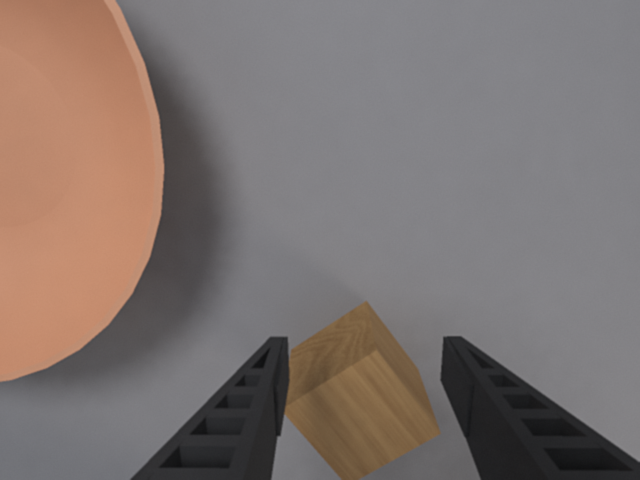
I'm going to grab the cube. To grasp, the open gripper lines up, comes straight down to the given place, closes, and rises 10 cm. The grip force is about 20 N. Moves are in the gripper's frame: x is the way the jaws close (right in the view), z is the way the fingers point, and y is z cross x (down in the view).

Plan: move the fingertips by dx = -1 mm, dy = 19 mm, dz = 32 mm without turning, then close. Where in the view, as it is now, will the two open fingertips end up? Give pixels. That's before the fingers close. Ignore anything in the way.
[294, 357] and [414, 357]

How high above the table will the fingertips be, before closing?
38 mm

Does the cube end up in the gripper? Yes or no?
No
